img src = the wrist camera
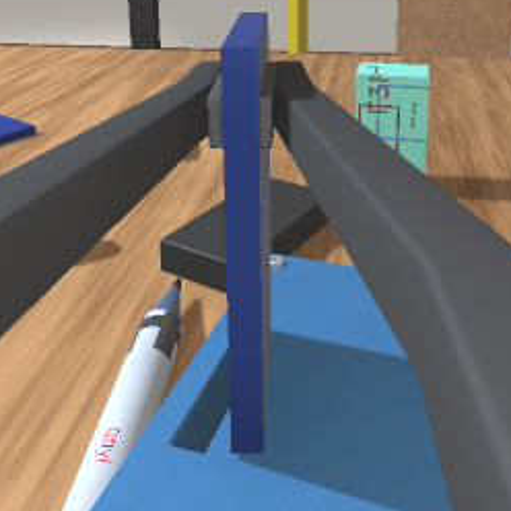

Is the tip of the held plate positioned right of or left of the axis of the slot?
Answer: right
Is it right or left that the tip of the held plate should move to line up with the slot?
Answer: left
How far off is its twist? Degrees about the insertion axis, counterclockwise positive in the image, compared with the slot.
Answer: +17
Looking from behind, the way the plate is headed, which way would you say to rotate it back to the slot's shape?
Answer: Clockwise.
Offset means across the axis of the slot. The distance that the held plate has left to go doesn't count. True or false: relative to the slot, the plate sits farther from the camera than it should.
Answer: False
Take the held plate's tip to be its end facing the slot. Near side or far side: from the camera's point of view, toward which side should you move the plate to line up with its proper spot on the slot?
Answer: Far side
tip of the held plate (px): (254, 381)
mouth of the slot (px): (227, 378)
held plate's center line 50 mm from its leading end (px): (250, 186)
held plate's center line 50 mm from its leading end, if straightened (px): (250, 186)
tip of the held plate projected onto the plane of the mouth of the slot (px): (254, 385)
